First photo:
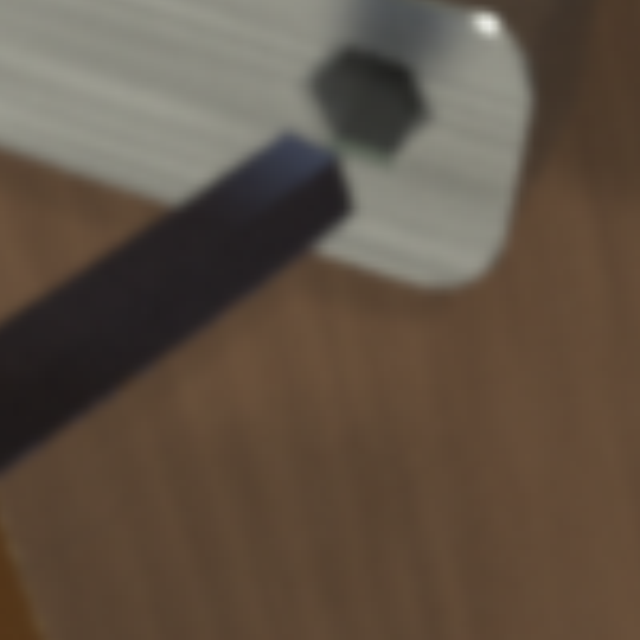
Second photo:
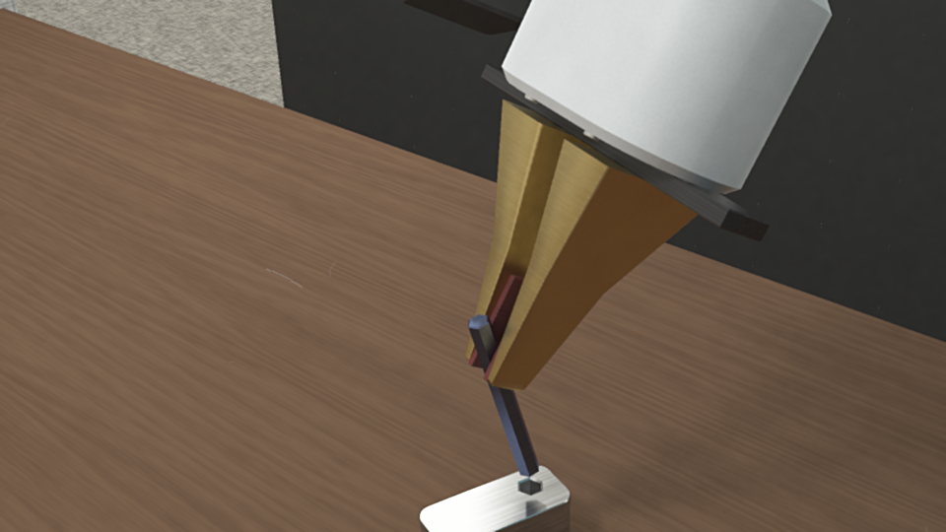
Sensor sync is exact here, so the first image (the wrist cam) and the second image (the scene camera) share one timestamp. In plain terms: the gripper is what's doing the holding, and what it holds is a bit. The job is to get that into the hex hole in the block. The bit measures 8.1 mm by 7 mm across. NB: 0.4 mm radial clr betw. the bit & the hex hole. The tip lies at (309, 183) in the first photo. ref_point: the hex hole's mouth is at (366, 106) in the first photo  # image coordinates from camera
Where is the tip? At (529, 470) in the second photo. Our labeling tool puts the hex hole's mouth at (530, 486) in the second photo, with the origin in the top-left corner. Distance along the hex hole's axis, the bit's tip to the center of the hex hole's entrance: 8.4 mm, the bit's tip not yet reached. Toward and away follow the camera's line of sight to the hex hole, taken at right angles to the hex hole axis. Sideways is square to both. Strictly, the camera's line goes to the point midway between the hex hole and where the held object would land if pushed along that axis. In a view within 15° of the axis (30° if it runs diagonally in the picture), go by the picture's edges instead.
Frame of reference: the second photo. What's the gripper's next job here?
Tilt the bit's rear end 14 deg right and 4 deg away from the camera, pivoting on its tip. Shift the bit 1.3 mm away from the camera. Then slide it straight in.
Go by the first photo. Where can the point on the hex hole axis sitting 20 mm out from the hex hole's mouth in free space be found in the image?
(255, 277)
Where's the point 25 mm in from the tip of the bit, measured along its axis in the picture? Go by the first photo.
(67, 353)
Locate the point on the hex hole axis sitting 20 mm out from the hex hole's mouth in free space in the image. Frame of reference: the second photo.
(530, 442)
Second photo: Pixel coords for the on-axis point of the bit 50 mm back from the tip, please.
(493, 364)
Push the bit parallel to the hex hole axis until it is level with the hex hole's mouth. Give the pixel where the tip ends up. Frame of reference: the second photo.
(529, 488)
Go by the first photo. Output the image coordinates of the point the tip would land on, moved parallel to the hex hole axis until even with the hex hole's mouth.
(354, 115)
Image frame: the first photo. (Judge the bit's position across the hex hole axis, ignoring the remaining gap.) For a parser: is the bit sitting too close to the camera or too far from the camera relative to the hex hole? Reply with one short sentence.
It is too far from the camera.
